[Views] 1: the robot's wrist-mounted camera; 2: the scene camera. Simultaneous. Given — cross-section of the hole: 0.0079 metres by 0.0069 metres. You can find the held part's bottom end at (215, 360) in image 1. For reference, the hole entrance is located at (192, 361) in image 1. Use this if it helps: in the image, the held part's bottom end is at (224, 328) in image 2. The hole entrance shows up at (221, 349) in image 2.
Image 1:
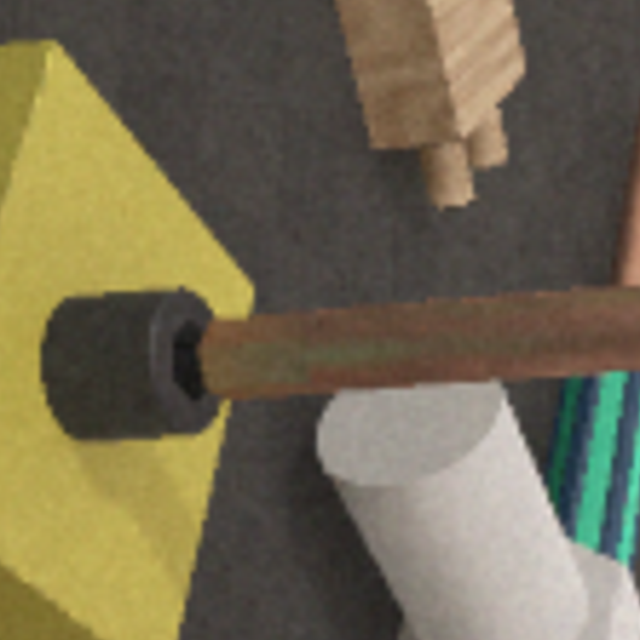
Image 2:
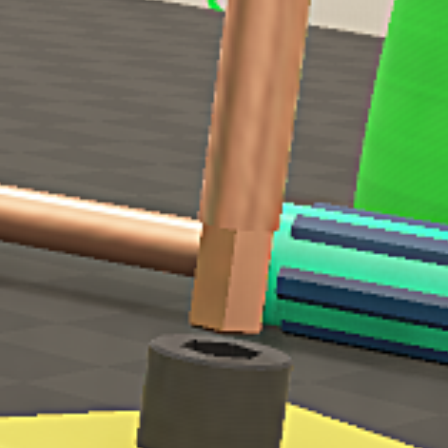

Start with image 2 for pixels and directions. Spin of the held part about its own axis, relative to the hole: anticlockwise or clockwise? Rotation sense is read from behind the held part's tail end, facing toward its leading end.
anticlockwise

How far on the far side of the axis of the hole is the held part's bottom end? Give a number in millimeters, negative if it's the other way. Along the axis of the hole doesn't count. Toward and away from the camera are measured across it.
0.0
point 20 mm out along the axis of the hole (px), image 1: (411, 345)
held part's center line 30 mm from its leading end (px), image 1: (543, 334)
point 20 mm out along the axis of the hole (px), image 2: (250, 140)
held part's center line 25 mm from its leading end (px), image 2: (260, 65)
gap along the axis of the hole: 2.0 mm
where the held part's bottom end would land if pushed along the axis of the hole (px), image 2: (221, 349)
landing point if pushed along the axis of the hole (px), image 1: (193, 361)
